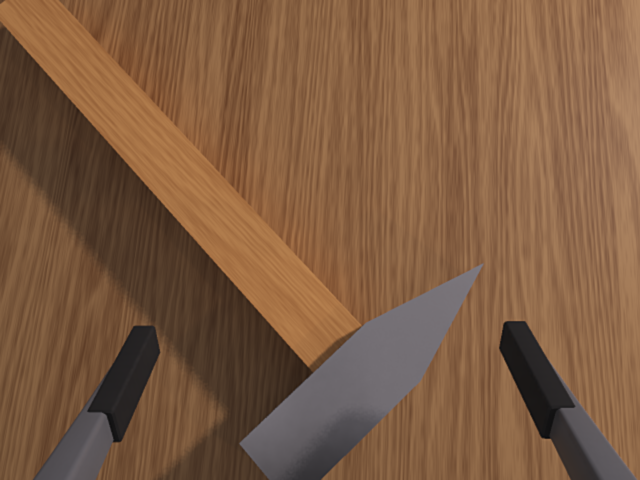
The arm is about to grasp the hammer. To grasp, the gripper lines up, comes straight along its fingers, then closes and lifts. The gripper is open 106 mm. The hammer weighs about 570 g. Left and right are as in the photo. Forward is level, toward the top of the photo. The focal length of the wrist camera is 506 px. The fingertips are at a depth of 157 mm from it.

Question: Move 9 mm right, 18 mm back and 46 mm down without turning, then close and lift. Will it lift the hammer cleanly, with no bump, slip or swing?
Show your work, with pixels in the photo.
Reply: Open fingertips: [217, 388] and [489, 385]
Their height above the table: 9 mm
Way in: clear.
The fingers overlap it by 28 mm from their tips.
Width at the pads: 59 mm
Once gripped, the pads press on it head-on.
Weight: about 570 g
Center of mass: [332, 356]
The pads can hold that.
Answer: Yes

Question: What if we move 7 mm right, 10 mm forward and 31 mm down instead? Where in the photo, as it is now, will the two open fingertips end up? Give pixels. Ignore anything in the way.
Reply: [205, 315] and [489, 311]

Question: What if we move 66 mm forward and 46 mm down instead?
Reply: [204, 184] and [452, 180]

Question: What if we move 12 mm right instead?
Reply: [196, 339] and [539, 335]
